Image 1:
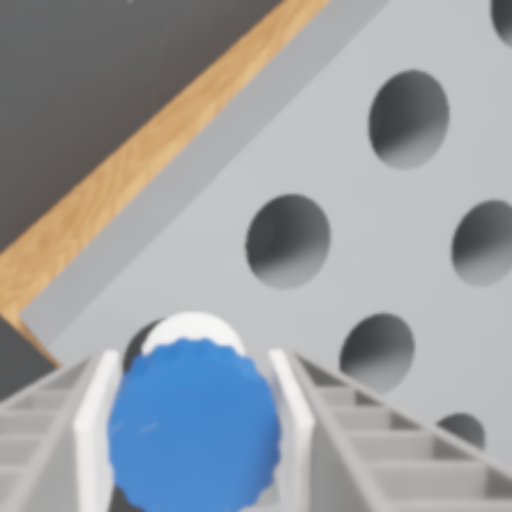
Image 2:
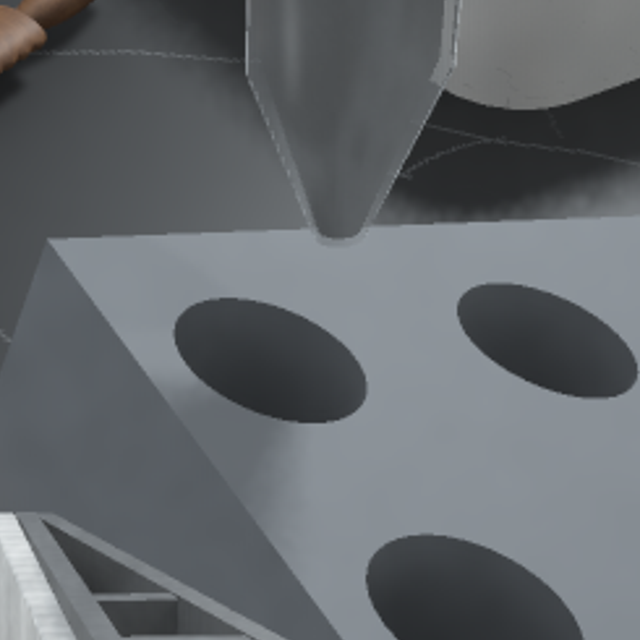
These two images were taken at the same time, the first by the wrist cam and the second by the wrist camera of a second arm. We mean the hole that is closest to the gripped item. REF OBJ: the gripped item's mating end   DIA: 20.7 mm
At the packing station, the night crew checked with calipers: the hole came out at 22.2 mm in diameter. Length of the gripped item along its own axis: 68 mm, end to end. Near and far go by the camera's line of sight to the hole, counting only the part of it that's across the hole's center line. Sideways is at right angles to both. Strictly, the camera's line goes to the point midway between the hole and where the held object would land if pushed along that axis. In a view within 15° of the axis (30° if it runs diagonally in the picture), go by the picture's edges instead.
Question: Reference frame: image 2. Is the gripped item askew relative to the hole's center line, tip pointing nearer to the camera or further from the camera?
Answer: Nearer
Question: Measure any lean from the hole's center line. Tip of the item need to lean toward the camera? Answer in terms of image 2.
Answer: No
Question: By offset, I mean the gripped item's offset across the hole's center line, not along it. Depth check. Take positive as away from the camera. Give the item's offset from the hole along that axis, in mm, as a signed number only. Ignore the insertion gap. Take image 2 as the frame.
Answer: +8
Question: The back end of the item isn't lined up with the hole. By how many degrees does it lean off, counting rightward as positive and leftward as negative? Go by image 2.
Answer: -20.8°
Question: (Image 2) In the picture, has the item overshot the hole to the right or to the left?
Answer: It has overshot to the right.
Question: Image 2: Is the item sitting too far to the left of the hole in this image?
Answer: No
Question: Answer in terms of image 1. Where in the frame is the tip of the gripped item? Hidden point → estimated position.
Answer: (192, 345)
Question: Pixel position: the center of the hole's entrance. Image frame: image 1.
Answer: (167, 364)
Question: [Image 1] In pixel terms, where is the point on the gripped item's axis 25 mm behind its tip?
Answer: (192, 373)
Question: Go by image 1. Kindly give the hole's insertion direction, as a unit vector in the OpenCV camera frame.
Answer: [-0.34, -0.33, 0.88]
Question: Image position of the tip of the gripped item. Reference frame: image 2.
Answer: (338, 237)
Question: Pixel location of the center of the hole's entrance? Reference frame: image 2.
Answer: (270, 358)
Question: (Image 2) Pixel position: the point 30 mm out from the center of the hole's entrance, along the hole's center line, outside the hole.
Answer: (386, 115)
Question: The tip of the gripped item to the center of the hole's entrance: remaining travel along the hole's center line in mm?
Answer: 12 mm
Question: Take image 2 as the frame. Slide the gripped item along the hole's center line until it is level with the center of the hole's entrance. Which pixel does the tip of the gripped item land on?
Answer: (294, 329)
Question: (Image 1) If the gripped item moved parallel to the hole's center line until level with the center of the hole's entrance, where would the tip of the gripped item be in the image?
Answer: (173, 331)
